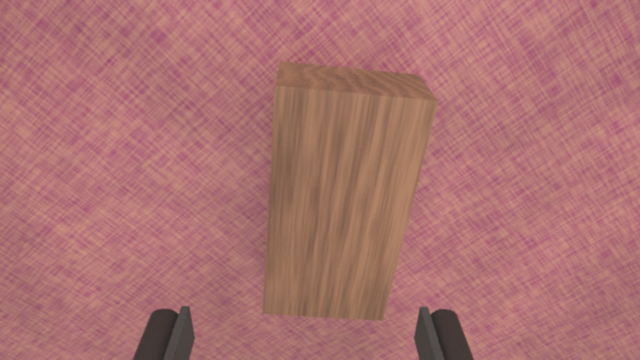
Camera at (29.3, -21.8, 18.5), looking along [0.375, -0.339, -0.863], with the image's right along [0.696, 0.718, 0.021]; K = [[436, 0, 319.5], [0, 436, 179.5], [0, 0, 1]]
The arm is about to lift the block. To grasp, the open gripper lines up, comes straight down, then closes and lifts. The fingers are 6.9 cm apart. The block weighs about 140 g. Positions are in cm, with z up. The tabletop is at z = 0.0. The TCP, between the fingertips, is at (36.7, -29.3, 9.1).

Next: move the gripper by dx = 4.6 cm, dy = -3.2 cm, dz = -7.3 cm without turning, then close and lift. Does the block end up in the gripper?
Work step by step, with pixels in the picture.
Open fingertips: (258, 286) and (391, 286)
Their height above the table: 1.8 cm
Way in: clear.
The fingers overlap it by 1.4 cm from their tips.
Width at the pads: 6.0 cm
Once gripped, the pads press on it head-on.
Weight: about 140 g
Center of mass: (335, 201), 5.3 cm horizontally from the middle of where it's gripped
The pads can hold that.
Answer: Yes
